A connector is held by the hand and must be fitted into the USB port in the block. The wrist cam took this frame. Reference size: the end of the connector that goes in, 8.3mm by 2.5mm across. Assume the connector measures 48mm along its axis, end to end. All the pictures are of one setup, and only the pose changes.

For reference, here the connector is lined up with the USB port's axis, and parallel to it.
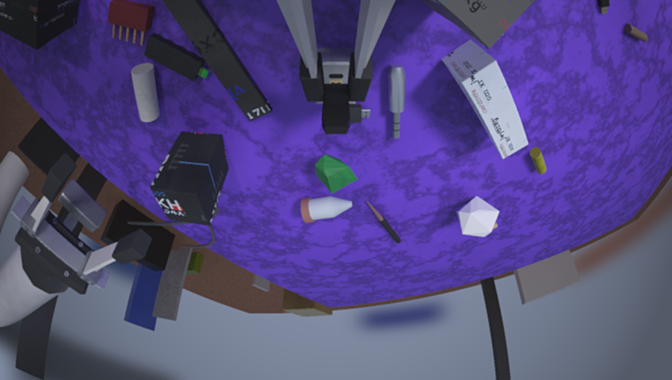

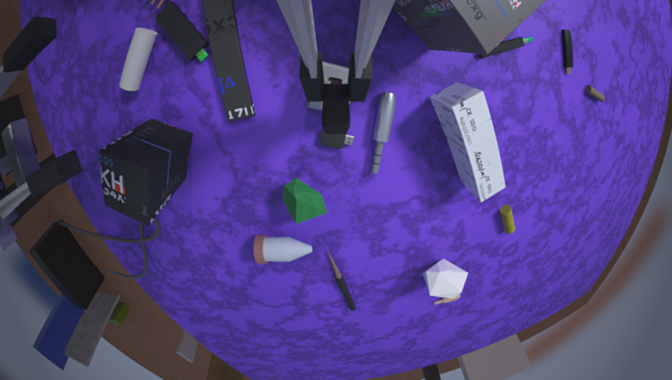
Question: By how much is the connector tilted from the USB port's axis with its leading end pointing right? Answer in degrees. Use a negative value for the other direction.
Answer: 3.3
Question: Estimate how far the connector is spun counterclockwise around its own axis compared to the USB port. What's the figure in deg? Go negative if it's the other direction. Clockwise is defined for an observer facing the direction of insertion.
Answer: 15.1
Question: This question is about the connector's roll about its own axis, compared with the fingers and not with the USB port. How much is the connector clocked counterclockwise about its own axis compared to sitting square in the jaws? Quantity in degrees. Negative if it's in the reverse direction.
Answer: 0.0
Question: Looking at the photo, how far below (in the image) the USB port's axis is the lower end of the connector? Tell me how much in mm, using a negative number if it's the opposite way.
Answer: -0.1
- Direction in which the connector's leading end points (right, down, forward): [0.00, -0.78, 0.62]
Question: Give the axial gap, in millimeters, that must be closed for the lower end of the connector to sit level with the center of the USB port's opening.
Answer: Hard to tell from nearly end-on: probably 3 to 21 mm. A side view would help.

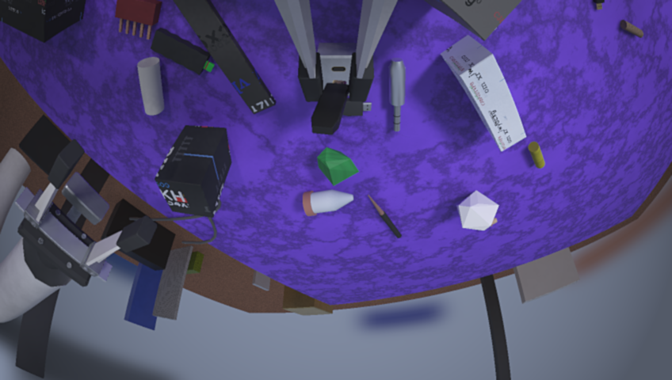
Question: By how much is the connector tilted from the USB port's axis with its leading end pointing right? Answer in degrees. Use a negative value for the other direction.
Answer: 10.1
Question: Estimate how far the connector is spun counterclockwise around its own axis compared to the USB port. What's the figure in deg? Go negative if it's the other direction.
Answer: 0.0
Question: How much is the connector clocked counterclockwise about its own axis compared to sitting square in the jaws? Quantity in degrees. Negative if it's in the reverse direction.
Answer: 0.1
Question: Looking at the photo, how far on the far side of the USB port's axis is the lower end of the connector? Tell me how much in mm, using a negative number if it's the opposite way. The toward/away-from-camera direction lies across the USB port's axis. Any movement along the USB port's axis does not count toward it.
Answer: 1.3
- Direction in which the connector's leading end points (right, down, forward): [0.18, -0.78, 0.60]
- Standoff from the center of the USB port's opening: 16.4 mm

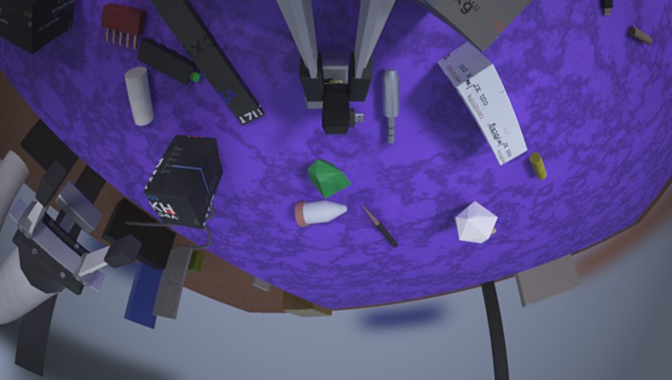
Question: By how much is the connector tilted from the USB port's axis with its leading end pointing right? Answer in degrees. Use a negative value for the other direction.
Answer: -0.8
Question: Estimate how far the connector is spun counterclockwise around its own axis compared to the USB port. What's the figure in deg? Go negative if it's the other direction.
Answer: 0.4
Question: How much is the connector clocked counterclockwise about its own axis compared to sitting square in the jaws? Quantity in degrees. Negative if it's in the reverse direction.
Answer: 0.4
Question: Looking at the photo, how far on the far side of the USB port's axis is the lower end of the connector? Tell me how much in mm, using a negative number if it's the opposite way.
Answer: -1.0
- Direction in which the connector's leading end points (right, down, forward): [0.00, -0.78, 0.62]
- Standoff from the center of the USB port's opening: 2.8 mm

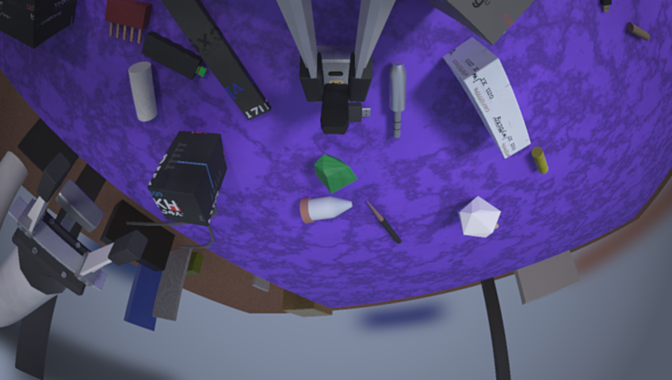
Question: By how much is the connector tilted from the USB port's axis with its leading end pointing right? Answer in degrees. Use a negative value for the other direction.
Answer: 1.2
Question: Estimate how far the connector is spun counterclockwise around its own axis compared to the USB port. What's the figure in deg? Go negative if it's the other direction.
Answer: 0.0
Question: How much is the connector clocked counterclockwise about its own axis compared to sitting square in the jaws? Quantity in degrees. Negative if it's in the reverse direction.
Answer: 0.0
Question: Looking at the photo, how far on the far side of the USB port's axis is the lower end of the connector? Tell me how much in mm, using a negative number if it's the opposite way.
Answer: 2.6
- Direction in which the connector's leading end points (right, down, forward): [0.02, -0.78, 0.62]
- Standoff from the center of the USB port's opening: 6.1 mm

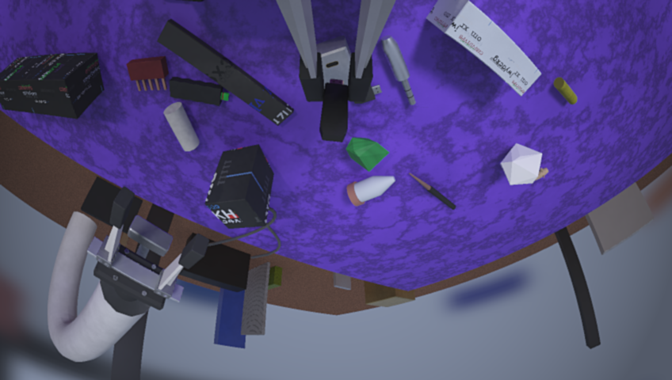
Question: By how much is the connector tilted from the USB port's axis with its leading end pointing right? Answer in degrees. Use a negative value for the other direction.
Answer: 3.8
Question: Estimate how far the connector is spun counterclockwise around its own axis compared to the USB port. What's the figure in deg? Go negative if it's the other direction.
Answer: -26.7
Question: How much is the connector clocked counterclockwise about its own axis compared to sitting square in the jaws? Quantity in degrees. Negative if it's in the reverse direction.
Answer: -6.9
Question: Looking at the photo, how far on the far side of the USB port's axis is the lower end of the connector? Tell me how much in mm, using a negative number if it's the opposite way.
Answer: -1.8
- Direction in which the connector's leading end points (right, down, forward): [0.04, -0.85, 0.52]
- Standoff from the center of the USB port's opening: 28.8 mm

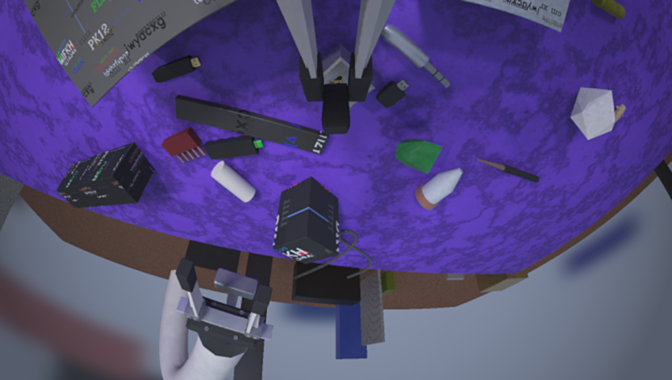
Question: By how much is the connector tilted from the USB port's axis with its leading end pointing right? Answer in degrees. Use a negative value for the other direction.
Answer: 0.0
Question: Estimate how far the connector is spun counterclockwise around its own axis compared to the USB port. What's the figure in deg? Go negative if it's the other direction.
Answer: -43.3
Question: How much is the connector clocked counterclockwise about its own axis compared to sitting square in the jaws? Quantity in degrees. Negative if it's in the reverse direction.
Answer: 2.8
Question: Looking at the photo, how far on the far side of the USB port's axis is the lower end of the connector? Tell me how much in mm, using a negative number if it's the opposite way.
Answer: -2.8
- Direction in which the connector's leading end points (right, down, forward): [0.00, -0.78, 0.62]
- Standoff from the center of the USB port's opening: 7.1 mm

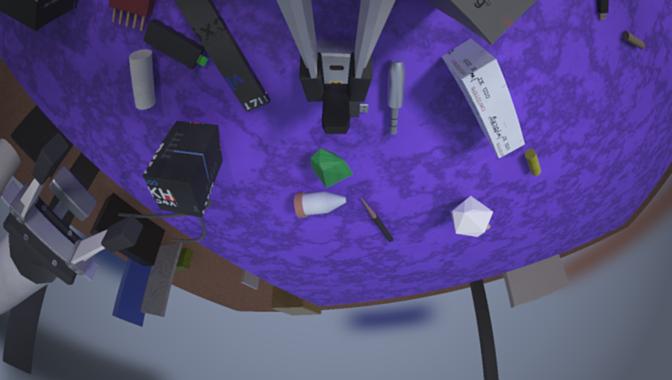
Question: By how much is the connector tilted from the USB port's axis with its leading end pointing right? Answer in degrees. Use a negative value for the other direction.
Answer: 0.0
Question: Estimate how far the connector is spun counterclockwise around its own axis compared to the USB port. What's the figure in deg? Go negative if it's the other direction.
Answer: 2.6
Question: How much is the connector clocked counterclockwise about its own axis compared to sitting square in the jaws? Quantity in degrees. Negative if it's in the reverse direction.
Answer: 0.0
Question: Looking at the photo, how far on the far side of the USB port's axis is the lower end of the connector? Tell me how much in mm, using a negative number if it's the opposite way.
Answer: 4.7
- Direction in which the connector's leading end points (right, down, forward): [0.00, -0.78, 0.62]
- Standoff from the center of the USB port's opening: 10.8 mm
